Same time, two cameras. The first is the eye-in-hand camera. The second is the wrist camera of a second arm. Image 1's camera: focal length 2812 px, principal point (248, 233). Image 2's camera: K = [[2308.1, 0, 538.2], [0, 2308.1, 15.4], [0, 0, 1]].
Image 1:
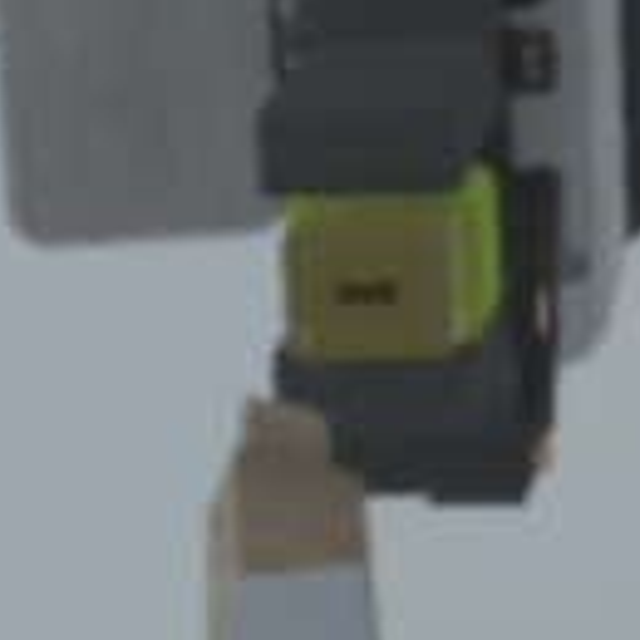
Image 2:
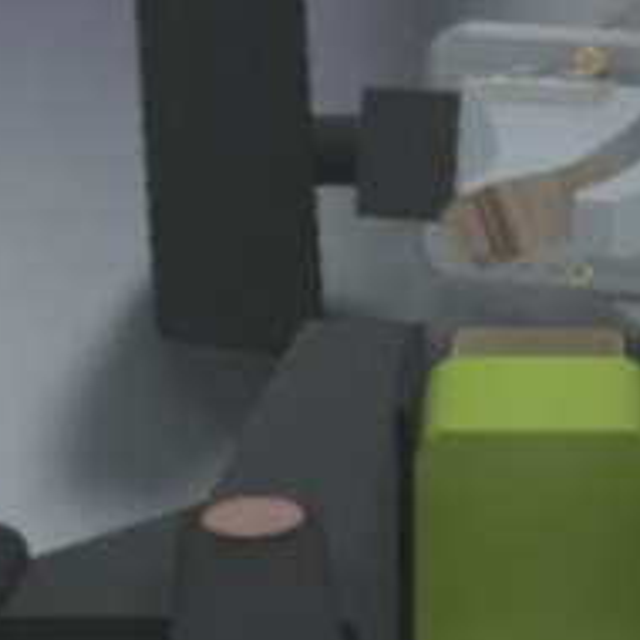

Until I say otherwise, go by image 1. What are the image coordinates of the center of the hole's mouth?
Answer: (366, 294)
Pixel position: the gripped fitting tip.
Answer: (281, 415)
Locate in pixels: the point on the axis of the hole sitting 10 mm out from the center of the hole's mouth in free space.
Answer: (349, 320)
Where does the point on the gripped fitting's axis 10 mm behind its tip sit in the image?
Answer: (285, 499)
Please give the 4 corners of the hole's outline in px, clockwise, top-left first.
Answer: (334, 283), (398, 281), (399, 305), (335, 306)
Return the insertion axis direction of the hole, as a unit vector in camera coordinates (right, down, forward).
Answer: [0.18, -0.20, 0.96]
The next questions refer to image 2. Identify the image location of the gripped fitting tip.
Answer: (458, 235)
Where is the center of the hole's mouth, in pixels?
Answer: (538, 432)
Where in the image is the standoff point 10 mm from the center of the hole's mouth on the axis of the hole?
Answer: (538, 384)
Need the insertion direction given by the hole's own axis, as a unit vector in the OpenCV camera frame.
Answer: [0.00, 0.17, -0.99]
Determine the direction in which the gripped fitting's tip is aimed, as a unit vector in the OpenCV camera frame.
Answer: [-0.25, -0.01, -0.97]
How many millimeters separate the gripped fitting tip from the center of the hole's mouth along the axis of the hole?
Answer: 69.6 mm
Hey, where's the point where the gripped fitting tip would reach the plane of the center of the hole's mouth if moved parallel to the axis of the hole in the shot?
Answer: (423, 503)
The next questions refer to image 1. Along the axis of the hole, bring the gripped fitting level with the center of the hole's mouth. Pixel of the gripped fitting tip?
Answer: (420, 203)
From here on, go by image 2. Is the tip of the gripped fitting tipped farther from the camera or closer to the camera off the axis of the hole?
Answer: Closer
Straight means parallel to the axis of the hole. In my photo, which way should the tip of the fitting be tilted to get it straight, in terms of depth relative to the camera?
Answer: Away from the camera
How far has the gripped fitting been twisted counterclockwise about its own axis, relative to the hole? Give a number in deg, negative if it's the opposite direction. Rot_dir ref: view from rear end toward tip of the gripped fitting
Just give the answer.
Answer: -23.6
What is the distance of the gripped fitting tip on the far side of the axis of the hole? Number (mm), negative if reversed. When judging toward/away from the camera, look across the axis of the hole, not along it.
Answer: 5.6
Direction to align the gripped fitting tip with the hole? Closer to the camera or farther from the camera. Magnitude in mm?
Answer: 5.6 mm closer
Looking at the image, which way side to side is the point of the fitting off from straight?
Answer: Left
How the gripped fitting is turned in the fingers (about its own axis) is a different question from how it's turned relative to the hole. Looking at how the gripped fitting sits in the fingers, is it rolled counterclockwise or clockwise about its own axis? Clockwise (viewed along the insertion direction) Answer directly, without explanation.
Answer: Clockwise
